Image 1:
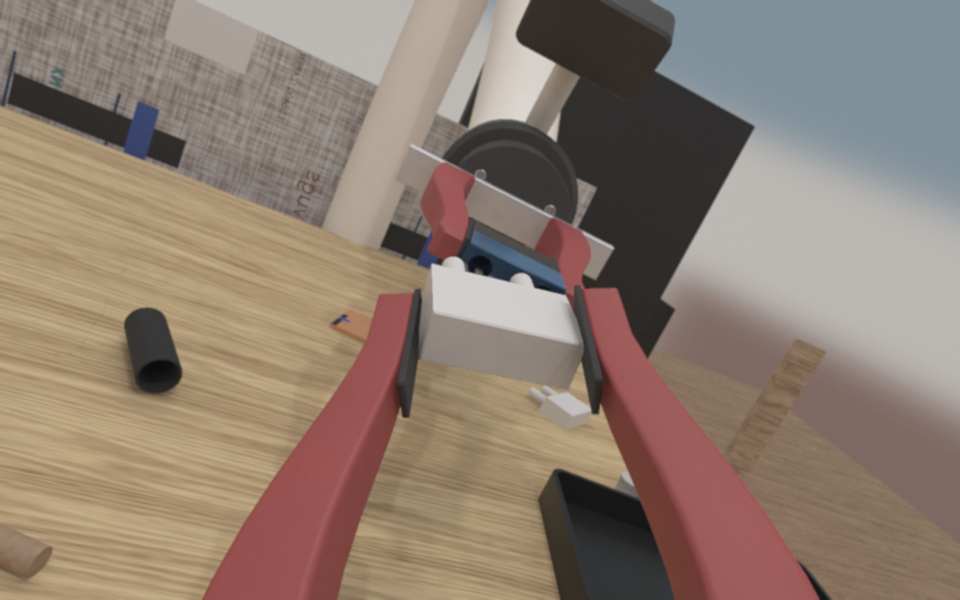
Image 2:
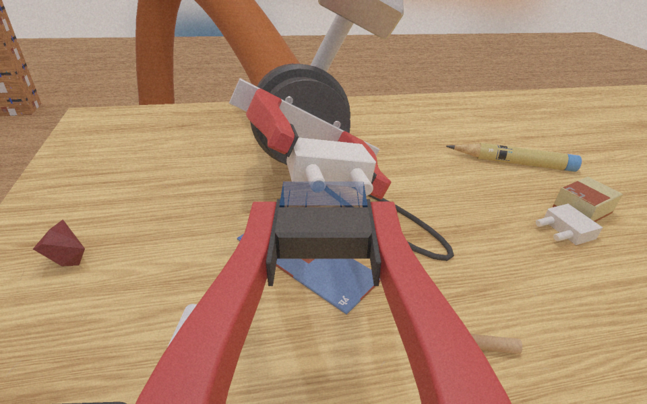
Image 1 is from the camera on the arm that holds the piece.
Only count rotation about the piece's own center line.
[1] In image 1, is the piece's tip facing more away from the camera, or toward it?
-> away

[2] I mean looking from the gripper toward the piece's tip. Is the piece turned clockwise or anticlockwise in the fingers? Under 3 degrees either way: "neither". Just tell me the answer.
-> clockwise

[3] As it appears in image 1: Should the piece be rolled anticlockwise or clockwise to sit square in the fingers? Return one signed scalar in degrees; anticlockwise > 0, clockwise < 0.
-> +18.8
